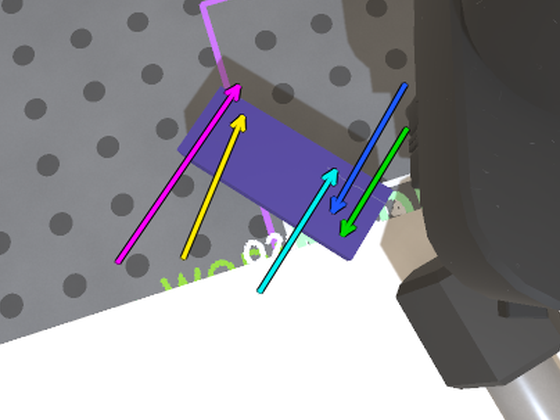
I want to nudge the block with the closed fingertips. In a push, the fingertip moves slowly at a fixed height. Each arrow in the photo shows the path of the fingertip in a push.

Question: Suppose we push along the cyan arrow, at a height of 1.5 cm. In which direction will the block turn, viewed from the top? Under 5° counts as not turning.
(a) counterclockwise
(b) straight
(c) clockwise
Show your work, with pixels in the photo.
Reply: The push goes from [260, 291] to [334, 171].
In the photo, it goes mostly up.
The center of mass is at [285, 175].
The push's line passes right of the center of mass.
Pushing up, right of the center of mass, turns it counterclockwise.
Answer: a
